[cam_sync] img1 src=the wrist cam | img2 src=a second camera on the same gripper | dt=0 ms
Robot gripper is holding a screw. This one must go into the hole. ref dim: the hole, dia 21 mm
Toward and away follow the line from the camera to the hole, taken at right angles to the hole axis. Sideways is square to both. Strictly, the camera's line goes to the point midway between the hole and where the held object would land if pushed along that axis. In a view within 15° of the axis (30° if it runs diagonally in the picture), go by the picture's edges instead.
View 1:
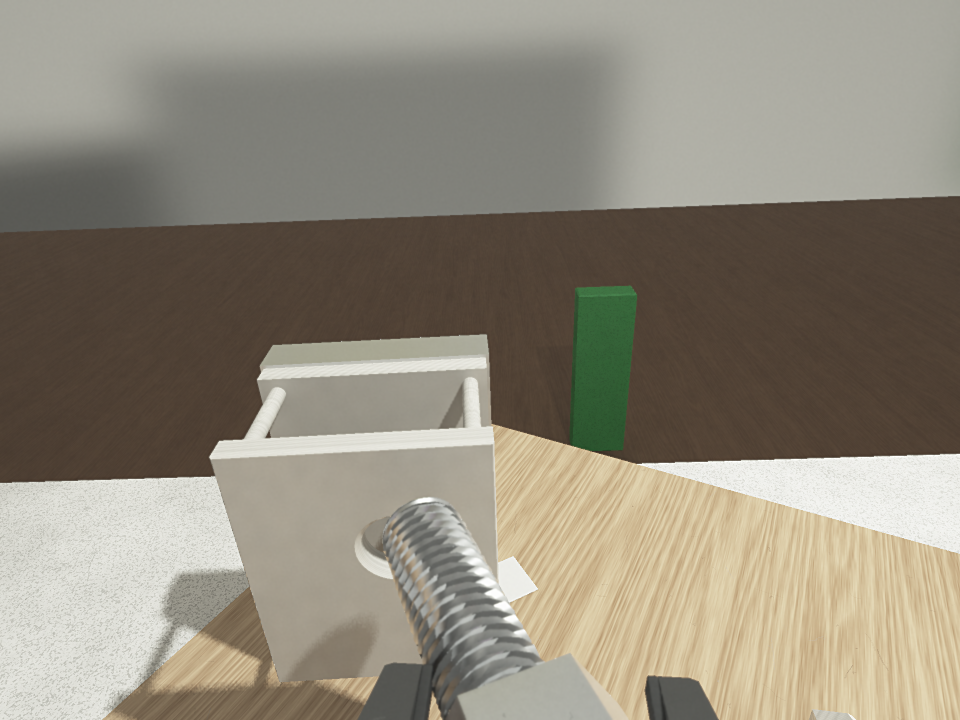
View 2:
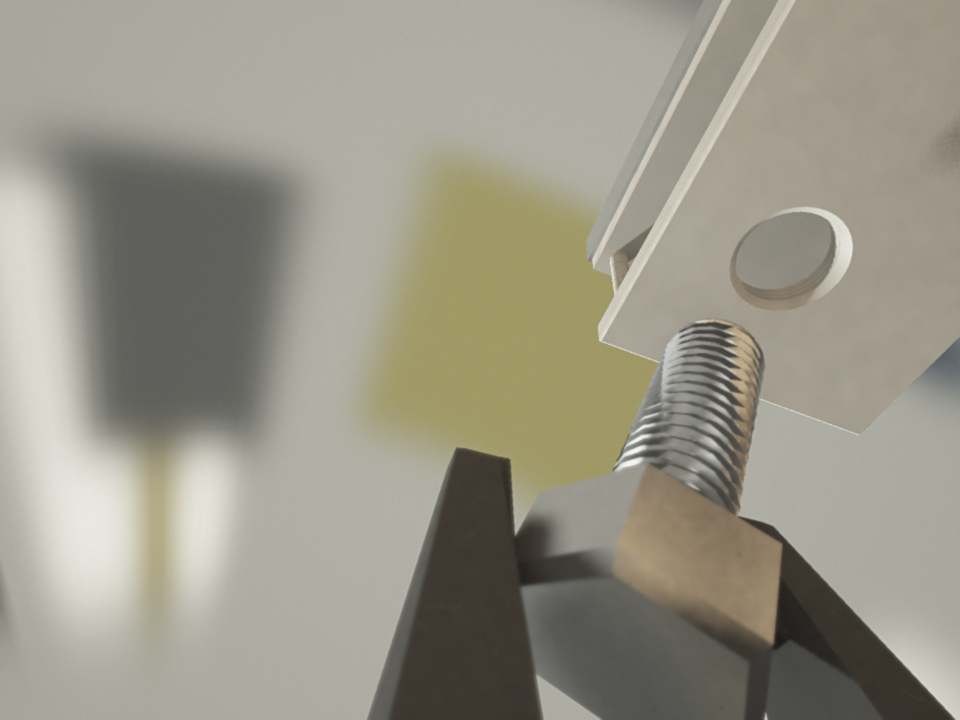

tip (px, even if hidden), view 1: [421, 530]
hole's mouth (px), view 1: [398, 548]
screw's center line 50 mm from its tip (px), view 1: [500, 705]
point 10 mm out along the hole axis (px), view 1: [394, 576]
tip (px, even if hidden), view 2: [714, 357]
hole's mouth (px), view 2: [789, 261]
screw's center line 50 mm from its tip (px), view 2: [662, 525]
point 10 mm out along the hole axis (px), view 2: [805, 283]
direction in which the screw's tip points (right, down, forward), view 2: [0.45, -0.50, 0.74]
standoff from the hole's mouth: 1.5 cm
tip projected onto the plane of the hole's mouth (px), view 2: [701, 322]
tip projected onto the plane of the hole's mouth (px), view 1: [423, 490]
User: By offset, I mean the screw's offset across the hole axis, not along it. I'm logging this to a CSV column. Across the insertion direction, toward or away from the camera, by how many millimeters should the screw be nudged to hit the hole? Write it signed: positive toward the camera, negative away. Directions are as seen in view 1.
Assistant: -21
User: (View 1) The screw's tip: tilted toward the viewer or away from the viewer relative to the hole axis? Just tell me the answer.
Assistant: away
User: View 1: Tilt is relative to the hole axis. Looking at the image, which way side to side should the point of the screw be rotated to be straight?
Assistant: Right
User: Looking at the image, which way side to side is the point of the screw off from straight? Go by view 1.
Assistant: Left
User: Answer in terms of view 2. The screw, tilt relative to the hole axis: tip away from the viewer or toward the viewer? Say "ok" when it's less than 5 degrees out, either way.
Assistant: away
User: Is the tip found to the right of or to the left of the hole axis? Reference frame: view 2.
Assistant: left
